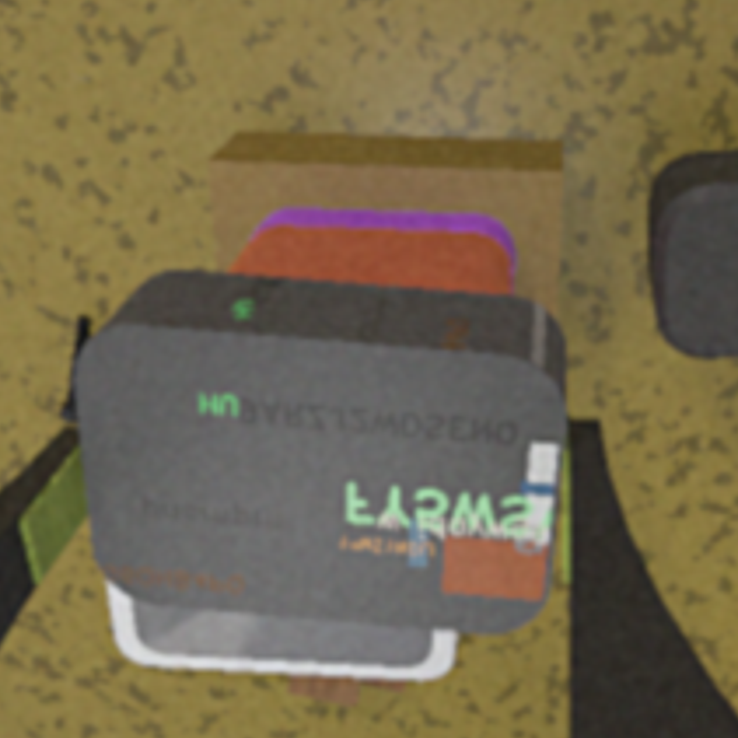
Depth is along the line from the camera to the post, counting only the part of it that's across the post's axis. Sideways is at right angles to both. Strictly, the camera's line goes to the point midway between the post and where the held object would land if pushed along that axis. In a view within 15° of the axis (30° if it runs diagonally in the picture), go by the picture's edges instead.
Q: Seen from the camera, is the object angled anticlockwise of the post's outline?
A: No
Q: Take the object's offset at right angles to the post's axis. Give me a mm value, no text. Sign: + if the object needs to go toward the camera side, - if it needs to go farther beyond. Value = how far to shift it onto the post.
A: -30
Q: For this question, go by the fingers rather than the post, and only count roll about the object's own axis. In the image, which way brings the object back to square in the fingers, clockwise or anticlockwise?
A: anticlockwise
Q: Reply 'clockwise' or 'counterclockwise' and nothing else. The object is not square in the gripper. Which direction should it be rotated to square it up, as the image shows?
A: counterclockwise
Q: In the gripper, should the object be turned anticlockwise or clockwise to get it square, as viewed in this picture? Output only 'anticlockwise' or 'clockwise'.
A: anticlockwise
